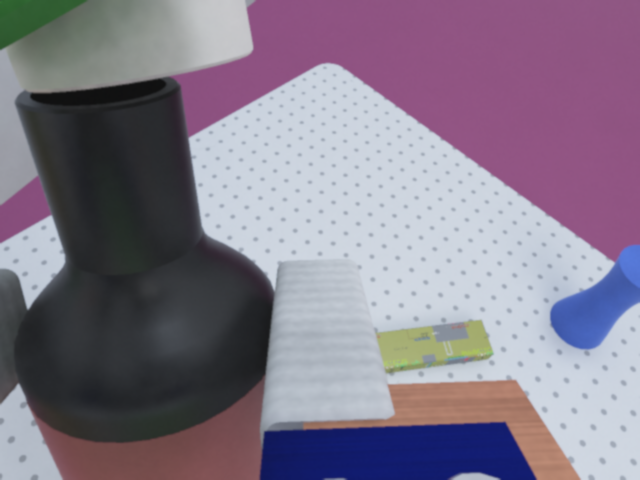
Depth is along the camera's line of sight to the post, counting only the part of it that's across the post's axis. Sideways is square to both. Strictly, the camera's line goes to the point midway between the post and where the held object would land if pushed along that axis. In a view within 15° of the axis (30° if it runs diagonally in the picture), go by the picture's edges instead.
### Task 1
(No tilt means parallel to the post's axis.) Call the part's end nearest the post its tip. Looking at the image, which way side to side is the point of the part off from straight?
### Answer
Right

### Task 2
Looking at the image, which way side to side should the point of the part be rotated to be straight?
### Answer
Left

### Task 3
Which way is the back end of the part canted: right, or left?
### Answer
It's canted left.

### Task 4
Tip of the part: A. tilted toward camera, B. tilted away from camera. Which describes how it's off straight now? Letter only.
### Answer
A

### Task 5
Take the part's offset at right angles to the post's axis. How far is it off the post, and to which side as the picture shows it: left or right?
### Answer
4.3 mm to the right
